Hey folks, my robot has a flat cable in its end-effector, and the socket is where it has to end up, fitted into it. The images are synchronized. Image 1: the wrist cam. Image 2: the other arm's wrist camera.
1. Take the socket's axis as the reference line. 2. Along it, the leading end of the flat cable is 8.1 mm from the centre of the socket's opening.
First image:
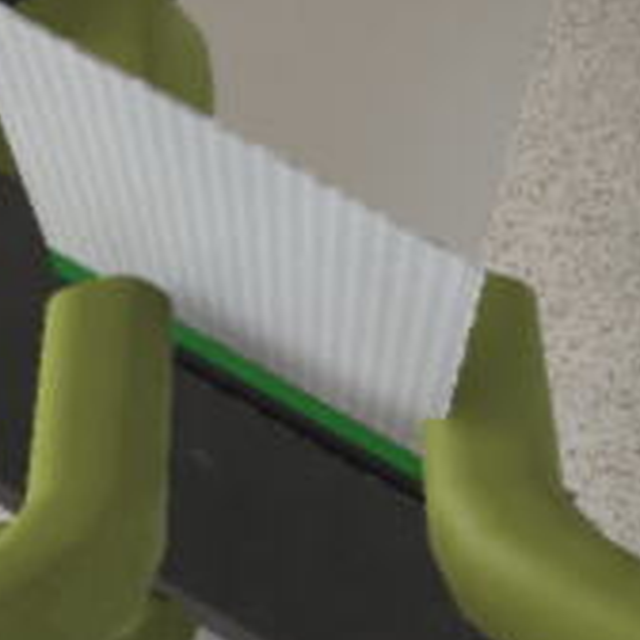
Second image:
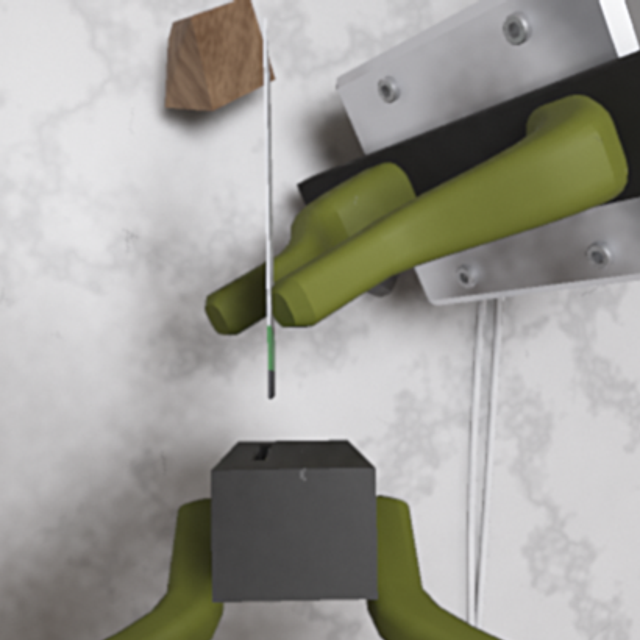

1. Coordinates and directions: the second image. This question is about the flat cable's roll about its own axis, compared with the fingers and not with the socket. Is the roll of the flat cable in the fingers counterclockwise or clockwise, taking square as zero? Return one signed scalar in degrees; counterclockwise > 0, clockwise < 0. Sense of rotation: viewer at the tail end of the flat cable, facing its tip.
-31
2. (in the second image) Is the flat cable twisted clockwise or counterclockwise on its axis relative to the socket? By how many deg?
0°
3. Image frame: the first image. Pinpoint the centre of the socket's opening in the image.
x=248, y=392
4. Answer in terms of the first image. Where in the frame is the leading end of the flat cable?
x=242, y=387
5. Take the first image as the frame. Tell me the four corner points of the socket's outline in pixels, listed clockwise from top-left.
x=80, y=284, x=434, y=485, x=423, y=504, x=69, y=301
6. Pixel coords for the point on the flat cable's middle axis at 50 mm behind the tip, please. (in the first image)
x=212, y=130
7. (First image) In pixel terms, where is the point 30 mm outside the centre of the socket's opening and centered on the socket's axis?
x=237, y=272
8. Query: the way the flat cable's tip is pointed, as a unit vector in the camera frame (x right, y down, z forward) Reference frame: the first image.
[0.01, 0.38, 0.92]
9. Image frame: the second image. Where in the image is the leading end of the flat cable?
x=272, y=397
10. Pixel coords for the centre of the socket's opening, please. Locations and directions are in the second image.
x=262, y=451
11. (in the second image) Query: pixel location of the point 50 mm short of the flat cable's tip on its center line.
x=267, y=66
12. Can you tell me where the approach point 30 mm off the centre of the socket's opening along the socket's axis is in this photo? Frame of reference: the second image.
x=259, y=252
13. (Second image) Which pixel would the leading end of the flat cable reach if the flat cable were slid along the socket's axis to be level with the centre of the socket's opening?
x=273, y=450
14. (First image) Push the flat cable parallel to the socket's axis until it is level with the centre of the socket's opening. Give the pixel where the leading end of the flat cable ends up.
x=244, y=414
